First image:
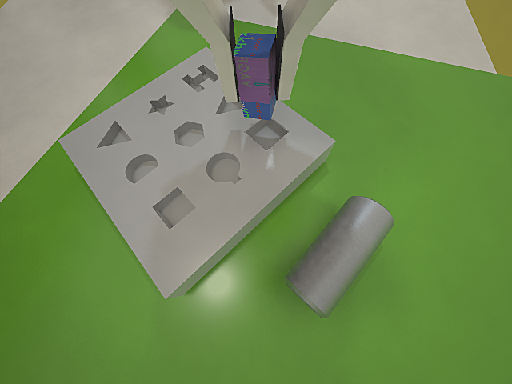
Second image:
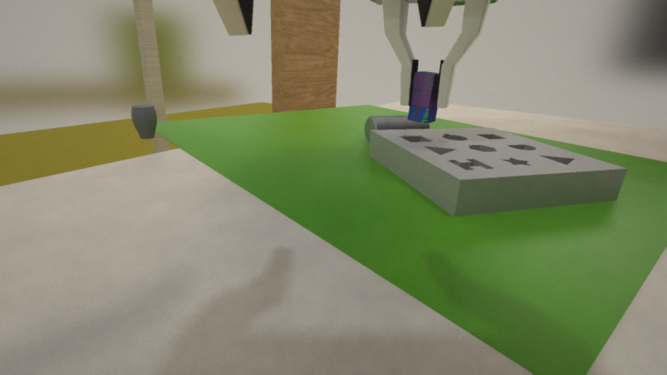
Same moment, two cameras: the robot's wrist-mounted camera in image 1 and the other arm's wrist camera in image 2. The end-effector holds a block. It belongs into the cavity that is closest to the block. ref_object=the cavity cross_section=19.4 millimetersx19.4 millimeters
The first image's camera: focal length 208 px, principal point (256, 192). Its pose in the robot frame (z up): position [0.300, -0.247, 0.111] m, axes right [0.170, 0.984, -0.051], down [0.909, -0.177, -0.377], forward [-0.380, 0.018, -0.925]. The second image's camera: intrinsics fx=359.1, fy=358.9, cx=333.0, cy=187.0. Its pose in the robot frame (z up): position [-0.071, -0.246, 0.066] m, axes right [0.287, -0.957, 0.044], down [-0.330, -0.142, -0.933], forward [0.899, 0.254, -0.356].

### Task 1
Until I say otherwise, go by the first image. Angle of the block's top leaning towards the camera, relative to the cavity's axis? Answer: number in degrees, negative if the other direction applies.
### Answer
-1
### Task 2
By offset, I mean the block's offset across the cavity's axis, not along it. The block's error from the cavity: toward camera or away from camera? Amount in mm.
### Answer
Away from camera, 4.2 mm.
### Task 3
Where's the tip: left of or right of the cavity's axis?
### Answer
Left
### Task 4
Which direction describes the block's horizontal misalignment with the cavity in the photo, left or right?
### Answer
Left
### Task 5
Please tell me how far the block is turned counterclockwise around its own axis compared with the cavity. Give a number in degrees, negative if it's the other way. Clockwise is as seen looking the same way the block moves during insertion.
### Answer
32
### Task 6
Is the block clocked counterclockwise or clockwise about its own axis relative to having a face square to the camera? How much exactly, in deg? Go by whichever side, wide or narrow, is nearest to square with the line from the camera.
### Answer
Clockwise, 18°
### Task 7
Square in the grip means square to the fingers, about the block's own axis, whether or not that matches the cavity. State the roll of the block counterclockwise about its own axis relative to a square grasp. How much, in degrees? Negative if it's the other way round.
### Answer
-16
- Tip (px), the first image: (260, 108)
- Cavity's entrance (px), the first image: (266, 131)
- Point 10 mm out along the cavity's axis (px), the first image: (266, 120)
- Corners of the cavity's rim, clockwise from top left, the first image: (244, 131), (266, 114), (288, 131), (266, 150)
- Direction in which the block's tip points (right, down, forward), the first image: [0.10, 0.39, 0.91]
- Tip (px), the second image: (421, 120)
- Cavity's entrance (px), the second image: (415, 138)
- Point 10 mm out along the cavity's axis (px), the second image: (417, 126)
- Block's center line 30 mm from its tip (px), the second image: (428, 80)
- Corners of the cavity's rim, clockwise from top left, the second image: (399, 136), (420, 135), (433, 141), (410, 141)
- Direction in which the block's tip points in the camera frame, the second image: [-0.08, 0.92, 0.39]
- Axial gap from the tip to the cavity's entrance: 15.3 mm
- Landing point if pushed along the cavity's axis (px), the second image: (418, 140)
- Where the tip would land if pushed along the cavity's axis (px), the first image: (261, 126)
